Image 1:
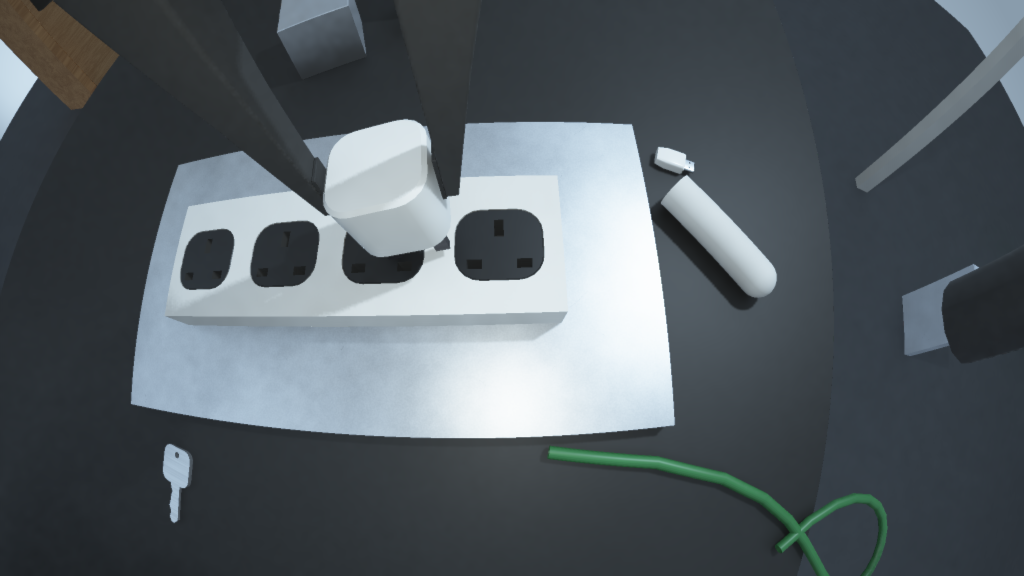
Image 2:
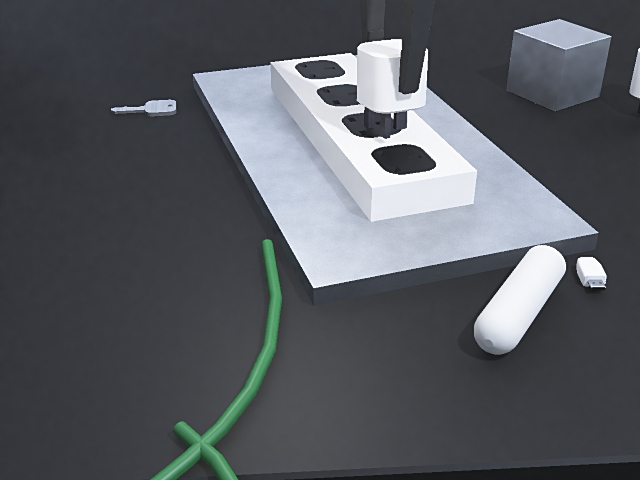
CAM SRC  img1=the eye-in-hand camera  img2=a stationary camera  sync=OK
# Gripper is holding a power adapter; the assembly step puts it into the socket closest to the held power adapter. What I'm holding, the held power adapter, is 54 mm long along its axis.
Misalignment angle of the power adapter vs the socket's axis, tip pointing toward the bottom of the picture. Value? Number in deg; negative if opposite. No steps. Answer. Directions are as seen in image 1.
1

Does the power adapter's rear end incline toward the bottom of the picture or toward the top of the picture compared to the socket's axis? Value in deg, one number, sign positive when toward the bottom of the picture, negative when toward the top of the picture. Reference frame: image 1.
-1

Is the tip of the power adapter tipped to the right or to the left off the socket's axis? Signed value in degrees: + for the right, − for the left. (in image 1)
6

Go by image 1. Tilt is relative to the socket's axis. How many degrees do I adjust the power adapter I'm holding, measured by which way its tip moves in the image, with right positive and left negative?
-6°

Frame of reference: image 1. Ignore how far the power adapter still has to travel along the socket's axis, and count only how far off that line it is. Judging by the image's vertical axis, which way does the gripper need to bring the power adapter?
Down

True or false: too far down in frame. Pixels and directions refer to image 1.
False

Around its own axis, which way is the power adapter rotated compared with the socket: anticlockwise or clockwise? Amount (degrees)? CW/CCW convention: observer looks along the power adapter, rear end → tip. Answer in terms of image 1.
6 degrees anticlockwise
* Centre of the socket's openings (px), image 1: (382, 247)
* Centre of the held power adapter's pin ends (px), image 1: (418, 231)
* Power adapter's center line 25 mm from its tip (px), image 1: (399, 204)
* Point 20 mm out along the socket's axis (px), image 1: (369, 229)
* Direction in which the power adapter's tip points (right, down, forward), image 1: [0.10, 0.31, 0.94]
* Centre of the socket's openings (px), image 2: (371, 124)
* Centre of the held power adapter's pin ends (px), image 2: (389, 130)
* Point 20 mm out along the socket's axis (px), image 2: (372, 95)
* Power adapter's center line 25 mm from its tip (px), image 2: (391, 92)
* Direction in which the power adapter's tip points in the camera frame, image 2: [0.01, 0.90, 0.44]
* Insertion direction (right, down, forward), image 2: [0.00, 0.84, 0.54]
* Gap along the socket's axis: 2.2 mm
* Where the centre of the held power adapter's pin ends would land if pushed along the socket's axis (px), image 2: (389, 133)
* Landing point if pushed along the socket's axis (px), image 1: (419, 233)
